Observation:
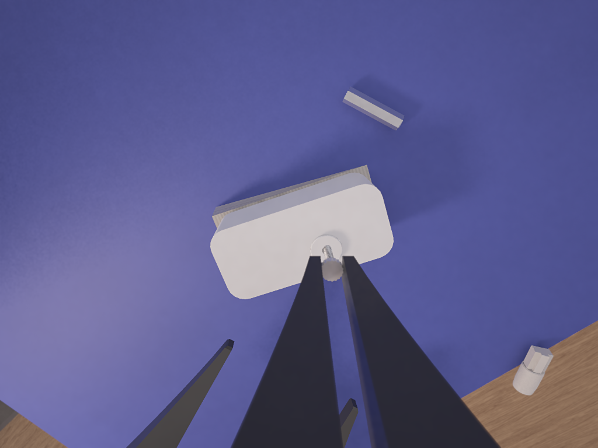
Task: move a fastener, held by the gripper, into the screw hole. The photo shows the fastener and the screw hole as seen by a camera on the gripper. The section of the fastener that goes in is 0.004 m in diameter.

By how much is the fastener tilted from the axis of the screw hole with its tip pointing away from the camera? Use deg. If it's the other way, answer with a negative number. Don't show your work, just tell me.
2

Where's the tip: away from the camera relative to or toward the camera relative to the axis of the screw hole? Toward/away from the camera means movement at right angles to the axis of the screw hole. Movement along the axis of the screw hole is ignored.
Toward

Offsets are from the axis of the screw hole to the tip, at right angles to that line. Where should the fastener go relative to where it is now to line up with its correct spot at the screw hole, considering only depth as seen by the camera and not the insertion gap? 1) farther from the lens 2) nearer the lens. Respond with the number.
1
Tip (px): (327, 248)
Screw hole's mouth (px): (326, 250)
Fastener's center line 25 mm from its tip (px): (331, 269)
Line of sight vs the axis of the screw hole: 23°
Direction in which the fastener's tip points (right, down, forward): [0.00, -0.29, 0.96]
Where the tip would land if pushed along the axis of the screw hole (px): (322, 230)
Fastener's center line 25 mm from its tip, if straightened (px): (333, 271)
